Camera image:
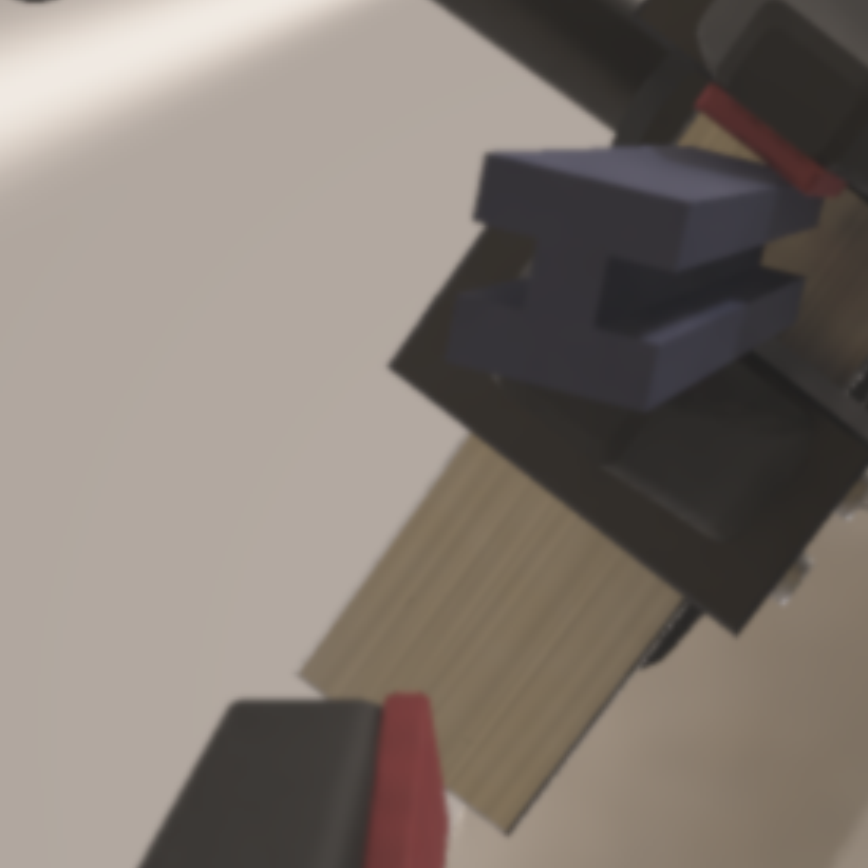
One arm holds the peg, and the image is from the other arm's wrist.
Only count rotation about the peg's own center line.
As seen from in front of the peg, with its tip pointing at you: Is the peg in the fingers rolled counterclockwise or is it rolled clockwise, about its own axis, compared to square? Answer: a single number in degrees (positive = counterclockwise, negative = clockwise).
+24
